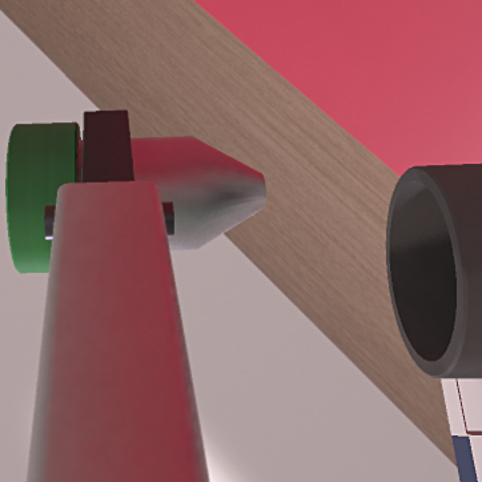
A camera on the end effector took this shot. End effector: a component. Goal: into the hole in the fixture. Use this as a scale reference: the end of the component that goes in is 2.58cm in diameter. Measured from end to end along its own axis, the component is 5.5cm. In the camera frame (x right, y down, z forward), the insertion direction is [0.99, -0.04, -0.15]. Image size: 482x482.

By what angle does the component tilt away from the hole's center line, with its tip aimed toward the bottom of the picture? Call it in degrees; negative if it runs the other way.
0
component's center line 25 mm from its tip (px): x=150, y=194
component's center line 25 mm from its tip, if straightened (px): x=150, y=194
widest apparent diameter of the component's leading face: 36 px
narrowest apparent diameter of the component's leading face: 9 px
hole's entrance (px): x=418, y=269

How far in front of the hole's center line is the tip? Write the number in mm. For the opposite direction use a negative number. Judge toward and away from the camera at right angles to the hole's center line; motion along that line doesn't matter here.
-31
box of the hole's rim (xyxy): [389, 181, 456, 361]
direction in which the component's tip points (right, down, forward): [1.00, -0.03, -0.02]
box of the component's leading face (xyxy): [257, 173, 266, 208]

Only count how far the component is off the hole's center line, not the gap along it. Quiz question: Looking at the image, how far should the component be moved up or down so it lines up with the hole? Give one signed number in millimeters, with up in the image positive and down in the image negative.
-16 mm

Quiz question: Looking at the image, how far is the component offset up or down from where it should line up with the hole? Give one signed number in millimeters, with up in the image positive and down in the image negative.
+16 mm
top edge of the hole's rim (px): x=412, y=181

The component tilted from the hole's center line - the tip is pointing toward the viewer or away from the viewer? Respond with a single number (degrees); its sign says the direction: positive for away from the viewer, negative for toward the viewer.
8

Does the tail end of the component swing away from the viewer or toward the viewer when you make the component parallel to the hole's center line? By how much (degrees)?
8 deg away
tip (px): x=261, y=190
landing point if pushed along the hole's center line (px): x=361, y=187
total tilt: 8 deg
